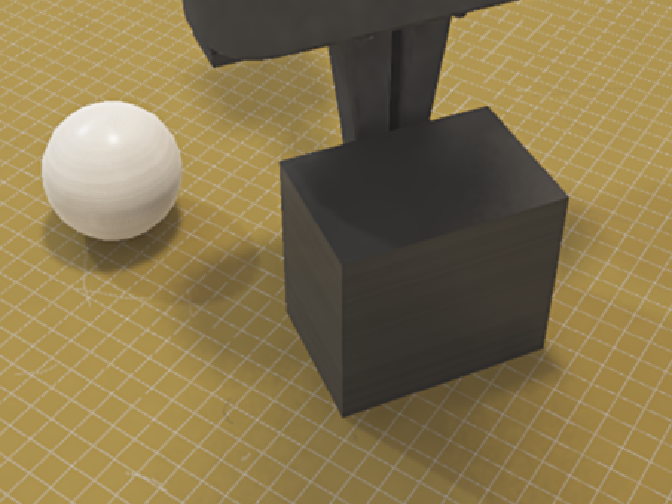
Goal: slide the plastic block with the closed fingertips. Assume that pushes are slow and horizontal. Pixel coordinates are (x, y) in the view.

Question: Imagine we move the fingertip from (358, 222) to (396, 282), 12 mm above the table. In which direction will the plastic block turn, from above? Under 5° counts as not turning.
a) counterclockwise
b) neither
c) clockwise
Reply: b

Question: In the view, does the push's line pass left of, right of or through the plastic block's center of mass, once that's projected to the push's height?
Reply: Through it

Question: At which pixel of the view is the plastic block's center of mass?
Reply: (416, 258)

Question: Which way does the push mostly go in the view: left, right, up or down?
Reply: down
